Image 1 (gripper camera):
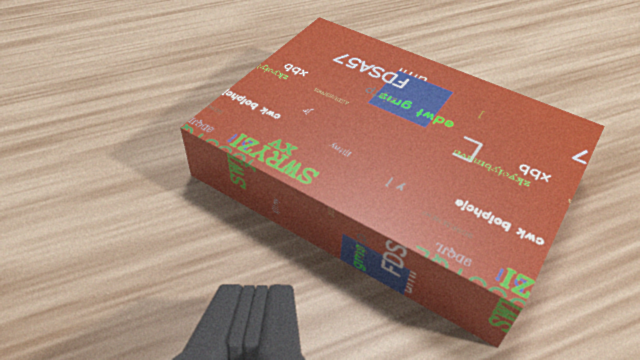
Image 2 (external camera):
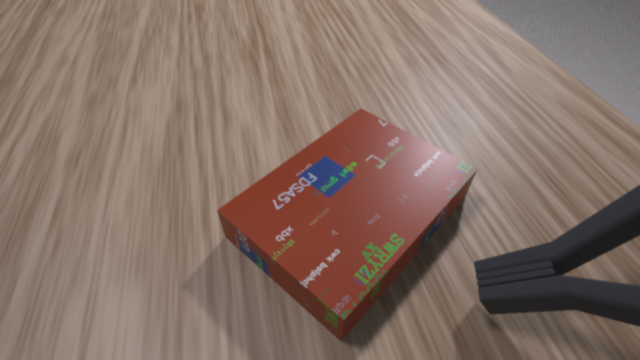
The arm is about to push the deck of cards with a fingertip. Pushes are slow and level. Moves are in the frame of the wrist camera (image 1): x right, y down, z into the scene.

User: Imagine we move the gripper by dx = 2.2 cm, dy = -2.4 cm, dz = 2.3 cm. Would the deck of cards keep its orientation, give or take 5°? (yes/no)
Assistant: yes
